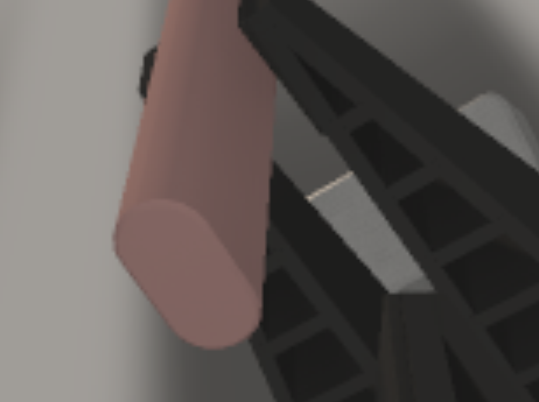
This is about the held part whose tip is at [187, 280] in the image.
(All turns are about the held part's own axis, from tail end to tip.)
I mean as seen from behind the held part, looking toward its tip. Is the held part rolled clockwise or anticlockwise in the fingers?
anticlockwise
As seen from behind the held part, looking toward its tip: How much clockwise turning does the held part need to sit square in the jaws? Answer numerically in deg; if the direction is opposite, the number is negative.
6
